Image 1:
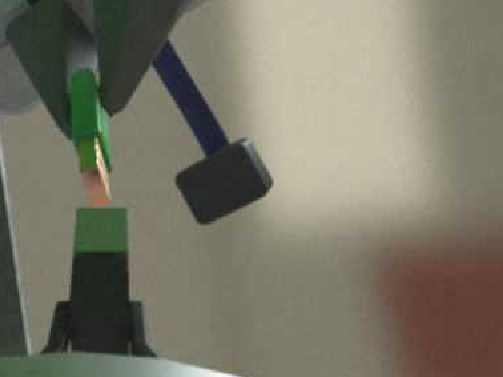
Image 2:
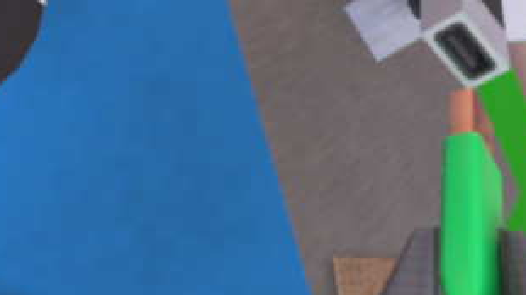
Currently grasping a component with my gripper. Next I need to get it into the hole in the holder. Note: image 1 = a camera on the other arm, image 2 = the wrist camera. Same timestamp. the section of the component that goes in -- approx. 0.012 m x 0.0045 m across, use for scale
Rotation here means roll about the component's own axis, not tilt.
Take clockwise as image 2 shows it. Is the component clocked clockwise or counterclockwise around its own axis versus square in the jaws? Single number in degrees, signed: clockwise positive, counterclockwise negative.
-21
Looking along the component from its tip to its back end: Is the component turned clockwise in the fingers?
yes
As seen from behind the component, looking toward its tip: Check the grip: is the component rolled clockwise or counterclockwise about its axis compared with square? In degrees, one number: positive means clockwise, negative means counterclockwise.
-21
